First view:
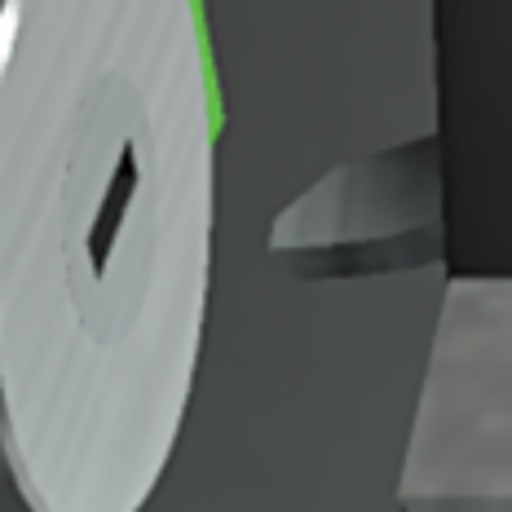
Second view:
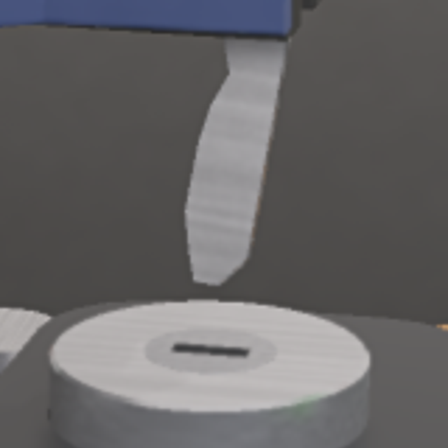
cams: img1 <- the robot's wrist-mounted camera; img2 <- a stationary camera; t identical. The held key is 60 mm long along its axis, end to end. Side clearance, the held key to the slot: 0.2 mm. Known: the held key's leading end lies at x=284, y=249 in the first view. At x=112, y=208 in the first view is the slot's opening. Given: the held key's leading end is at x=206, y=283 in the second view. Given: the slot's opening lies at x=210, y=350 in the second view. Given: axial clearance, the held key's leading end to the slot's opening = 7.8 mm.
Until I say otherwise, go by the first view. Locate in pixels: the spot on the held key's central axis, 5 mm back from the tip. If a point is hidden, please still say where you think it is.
x=378, y=218
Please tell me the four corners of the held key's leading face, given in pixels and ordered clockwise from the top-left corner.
x=275, y=218, x=298, y=251, x=292, y=281, x=269, y=248
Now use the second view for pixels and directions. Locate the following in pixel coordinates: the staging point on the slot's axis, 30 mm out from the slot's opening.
x=219, y=54
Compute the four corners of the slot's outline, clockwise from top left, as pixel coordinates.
x=175, y=343, x=251, y=349, x=246, y=358, x=169, y=352
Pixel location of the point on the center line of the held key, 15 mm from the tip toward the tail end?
x=235, y=131
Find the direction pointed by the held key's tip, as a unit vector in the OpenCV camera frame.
[-0.17, 0.97, -0.15]
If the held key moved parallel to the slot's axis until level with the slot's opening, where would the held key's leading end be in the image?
x=204, y=359
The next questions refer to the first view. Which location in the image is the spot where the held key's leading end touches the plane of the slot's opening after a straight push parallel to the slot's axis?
x=123, y=250
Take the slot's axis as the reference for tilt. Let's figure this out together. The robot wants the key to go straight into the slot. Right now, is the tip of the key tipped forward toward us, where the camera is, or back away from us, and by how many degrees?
Back away from us, 8.6 degrees.
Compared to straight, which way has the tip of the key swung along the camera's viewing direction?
Away from the camera
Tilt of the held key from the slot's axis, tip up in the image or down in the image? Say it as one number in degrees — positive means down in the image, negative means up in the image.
17.5
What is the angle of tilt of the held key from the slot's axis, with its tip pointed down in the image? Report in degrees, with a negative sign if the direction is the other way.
17.5
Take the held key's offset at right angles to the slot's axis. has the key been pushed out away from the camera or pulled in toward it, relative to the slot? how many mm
pushed out away from the camera, 1.8 mm
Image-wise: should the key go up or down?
Up
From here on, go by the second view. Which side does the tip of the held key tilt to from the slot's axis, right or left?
left
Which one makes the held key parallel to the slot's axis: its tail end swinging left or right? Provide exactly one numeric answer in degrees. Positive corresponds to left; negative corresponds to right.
8.9
